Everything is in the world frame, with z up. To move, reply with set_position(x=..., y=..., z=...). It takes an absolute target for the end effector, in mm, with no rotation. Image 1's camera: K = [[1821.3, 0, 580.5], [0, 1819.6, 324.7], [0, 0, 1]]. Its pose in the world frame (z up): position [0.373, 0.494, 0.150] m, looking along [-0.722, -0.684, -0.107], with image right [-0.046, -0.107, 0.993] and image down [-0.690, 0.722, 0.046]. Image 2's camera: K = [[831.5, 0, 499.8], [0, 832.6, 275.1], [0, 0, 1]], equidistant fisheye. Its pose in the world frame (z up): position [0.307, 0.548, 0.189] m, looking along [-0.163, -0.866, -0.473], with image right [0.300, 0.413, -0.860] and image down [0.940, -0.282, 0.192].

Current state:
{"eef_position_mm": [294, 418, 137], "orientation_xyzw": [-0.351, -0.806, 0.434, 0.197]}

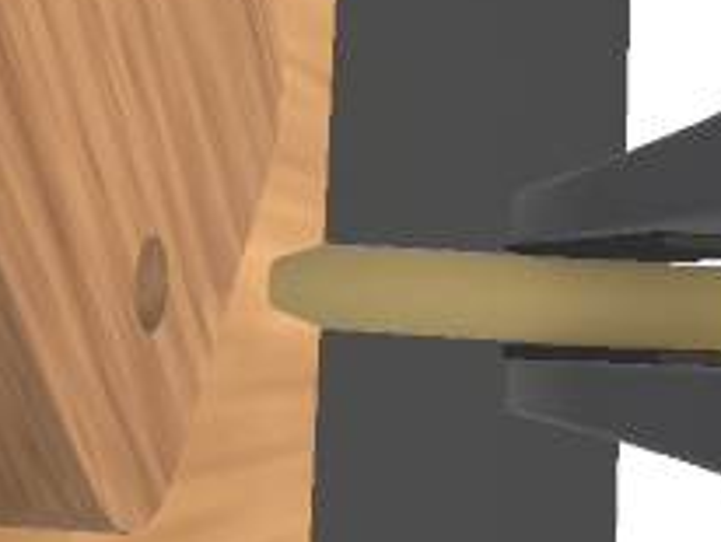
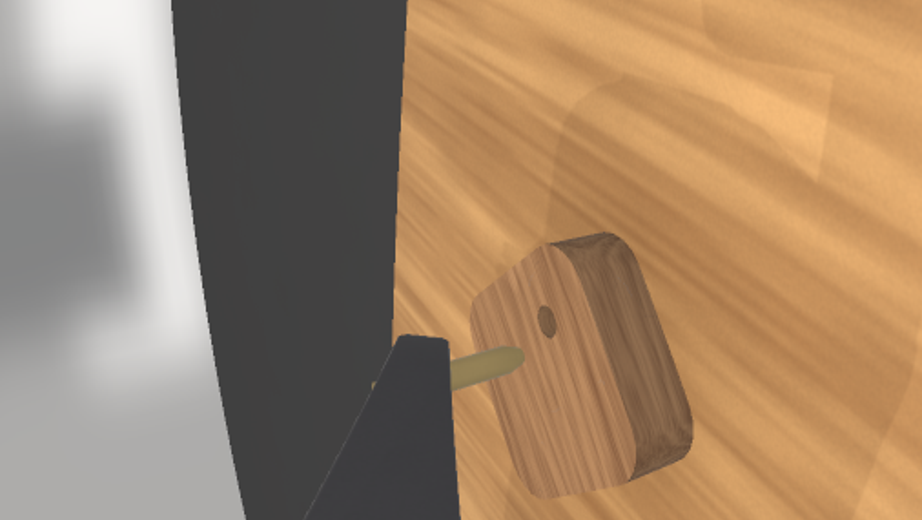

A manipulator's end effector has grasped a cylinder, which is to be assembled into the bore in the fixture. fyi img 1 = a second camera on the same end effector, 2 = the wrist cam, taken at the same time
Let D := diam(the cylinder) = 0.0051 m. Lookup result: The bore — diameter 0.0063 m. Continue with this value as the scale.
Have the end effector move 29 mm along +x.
set_position(x=323, y=418, z=137)
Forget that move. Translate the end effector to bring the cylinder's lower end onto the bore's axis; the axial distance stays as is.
set_position(x=289, y=414, z=137)
